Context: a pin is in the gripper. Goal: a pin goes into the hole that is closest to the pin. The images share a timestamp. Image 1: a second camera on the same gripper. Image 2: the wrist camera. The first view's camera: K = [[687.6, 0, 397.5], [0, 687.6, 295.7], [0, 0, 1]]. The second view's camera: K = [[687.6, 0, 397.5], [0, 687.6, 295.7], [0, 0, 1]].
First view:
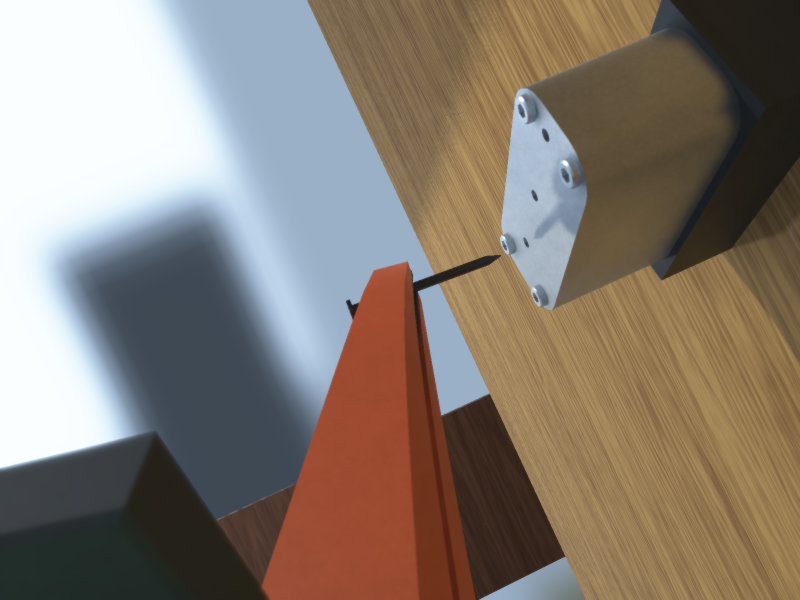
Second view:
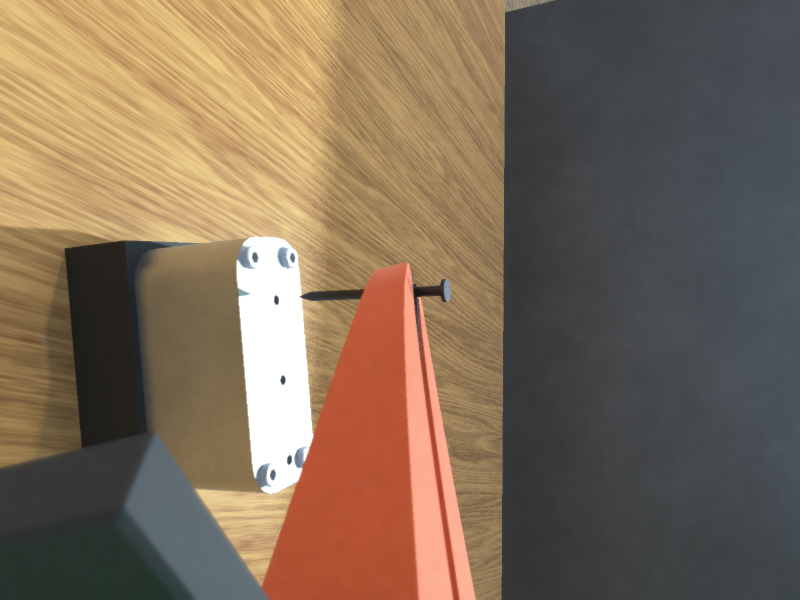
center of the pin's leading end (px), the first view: (500, 255)
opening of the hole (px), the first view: (526, 242)
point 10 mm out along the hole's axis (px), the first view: (490, 258)
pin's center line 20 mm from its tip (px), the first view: (426, 282)
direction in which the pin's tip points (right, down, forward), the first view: [0.93, -0.34, 0.11]
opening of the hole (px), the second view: (276, 300)
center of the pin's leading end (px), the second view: (299, 296)
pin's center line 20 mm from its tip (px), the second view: (369, 293)
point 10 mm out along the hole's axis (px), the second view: (308, 297)
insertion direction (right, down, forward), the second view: [-0.91, 0.07, 0.41]
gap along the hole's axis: 0.0072 m
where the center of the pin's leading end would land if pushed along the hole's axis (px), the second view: (275, 298)
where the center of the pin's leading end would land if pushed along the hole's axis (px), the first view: (526, 244)
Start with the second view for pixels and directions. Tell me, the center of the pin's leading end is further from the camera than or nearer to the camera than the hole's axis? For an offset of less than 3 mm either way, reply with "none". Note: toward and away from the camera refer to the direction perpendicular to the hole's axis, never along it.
none
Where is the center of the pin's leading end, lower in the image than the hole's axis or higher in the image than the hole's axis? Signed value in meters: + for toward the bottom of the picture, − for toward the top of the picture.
-0.0004
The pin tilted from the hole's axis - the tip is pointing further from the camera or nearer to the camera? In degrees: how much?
nearer, 3°
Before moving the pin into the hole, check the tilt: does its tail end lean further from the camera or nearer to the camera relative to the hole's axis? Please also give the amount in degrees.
further, 3°
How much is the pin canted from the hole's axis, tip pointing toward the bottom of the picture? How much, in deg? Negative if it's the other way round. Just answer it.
-2
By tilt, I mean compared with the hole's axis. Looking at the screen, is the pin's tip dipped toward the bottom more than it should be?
No
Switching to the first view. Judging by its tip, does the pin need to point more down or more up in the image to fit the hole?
up
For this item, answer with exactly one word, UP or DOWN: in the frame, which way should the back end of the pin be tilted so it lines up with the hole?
DOWN
